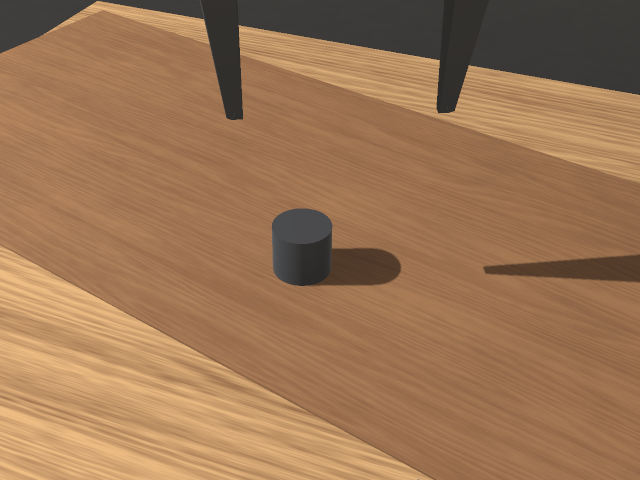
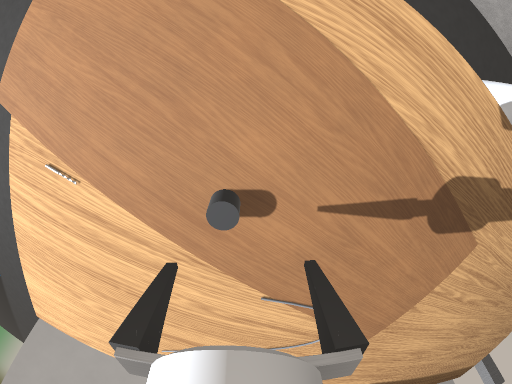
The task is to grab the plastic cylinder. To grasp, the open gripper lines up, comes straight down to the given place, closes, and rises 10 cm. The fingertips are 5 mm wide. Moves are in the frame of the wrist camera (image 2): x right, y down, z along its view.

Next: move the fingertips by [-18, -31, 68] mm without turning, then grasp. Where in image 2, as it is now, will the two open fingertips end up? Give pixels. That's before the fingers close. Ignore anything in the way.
[180, 212] and [271, 210]

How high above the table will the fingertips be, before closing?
14 mm

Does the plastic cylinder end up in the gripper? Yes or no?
Yes
